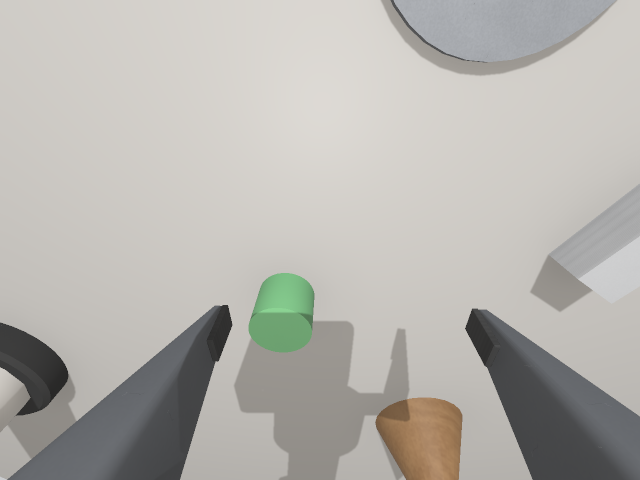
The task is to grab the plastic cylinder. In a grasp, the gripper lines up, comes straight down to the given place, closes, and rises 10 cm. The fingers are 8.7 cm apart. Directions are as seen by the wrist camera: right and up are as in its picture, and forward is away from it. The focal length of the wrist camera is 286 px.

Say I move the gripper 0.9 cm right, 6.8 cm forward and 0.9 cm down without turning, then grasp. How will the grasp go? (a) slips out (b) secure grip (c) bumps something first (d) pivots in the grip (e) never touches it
c

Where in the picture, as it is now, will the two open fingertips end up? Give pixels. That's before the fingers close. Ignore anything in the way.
(279, 299) and (424, 301)

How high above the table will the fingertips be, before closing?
0.6 cm
